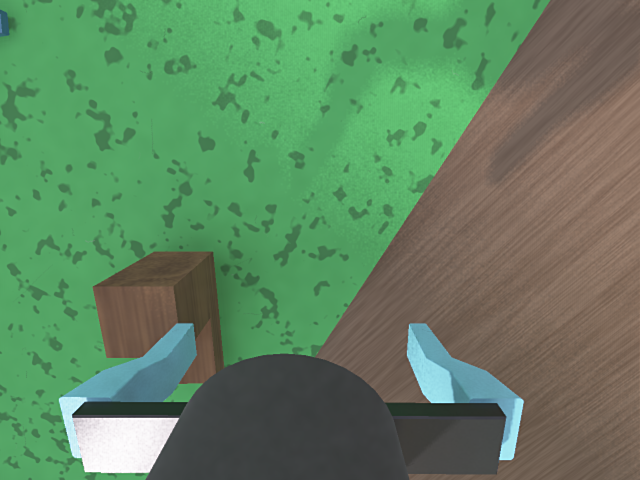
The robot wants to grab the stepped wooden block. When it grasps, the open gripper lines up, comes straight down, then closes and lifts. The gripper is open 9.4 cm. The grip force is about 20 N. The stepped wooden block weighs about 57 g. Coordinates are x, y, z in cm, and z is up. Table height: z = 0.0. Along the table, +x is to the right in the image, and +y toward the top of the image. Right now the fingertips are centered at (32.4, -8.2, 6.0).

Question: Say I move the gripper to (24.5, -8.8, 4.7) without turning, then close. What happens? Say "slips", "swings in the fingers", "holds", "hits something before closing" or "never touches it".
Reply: holds
